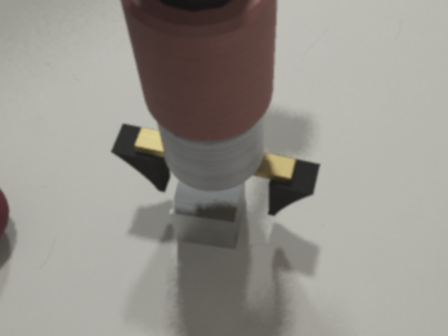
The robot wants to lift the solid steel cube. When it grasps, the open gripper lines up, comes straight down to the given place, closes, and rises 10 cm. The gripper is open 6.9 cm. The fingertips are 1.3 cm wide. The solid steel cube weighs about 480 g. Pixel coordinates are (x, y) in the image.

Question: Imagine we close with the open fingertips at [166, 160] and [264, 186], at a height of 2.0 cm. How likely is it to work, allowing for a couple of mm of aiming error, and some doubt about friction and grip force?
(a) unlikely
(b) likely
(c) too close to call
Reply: c
